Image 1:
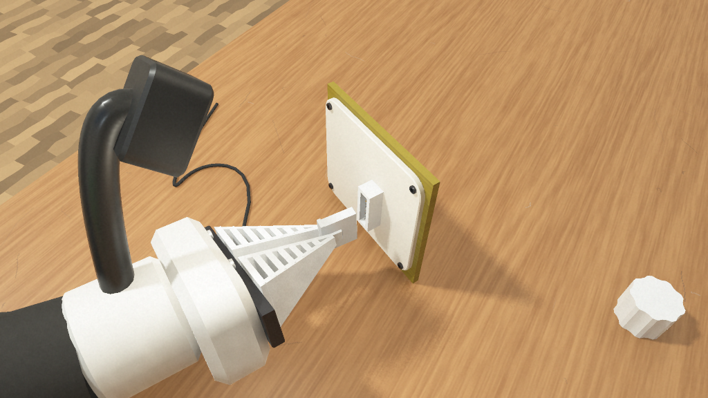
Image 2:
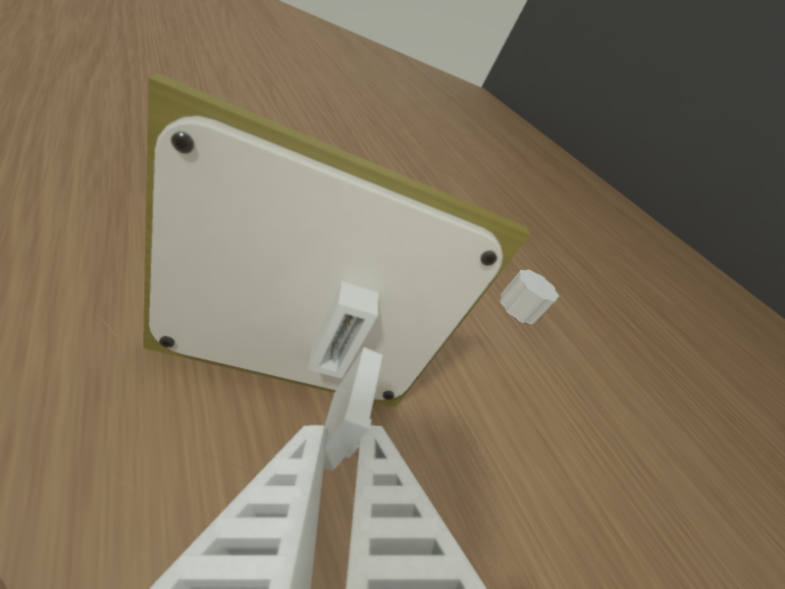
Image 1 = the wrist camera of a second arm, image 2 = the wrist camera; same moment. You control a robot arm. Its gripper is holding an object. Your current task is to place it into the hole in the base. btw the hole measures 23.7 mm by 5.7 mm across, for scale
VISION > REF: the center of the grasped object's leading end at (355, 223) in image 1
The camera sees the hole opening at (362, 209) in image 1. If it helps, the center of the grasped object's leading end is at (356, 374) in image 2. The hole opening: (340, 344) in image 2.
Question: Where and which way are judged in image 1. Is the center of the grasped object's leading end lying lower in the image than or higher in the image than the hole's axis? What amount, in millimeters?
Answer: Lower, 4 mm
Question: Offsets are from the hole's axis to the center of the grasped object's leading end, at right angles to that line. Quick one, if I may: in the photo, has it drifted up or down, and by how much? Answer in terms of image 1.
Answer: Down, 4 mm
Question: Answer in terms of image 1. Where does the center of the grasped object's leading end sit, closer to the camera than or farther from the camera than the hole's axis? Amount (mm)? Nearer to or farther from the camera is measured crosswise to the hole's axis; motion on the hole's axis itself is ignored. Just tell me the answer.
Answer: Closer, 3 mm
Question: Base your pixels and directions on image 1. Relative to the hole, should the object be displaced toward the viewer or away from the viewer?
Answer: Away from the viewer
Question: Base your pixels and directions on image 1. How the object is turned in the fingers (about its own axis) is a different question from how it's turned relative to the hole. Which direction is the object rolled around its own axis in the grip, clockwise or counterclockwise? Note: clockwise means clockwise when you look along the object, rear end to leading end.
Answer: Clockwise
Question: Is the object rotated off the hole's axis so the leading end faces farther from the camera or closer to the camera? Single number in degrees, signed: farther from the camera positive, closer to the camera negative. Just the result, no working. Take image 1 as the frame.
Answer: -7.6
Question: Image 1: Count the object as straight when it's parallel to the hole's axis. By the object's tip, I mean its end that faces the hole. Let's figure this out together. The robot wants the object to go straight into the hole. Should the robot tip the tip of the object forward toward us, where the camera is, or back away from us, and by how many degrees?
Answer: Back away from us, 7.6 degrees.
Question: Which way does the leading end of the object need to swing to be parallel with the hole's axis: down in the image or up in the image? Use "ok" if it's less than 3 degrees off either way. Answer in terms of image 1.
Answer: Up
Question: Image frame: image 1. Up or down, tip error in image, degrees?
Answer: Down 4.7°
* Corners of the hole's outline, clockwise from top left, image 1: (360, 192), (366, 199), (365, 226), (359, 220)
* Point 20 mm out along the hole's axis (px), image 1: (332, 225)
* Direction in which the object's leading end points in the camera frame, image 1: [0.90, -0.36, 0.25]
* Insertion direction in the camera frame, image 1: [0.83, -0.42, 0.38]
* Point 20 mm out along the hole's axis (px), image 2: (333, 408)
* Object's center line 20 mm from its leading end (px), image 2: (338, 447)
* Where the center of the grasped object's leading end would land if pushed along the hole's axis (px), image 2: (358, 349)
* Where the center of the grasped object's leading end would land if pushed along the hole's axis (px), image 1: (368, 216)
